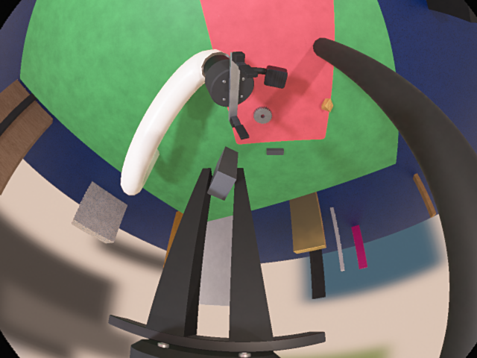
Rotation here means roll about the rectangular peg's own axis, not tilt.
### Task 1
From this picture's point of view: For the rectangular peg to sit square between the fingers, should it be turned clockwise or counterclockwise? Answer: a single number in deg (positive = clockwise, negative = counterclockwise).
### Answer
-27

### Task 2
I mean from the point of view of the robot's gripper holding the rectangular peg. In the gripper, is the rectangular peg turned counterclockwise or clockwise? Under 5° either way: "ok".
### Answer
Clockwise

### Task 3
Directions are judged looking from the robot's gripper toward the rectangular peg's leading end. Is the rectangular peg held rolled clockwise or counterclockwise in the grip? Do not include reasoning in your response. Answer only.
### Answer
Clockwise
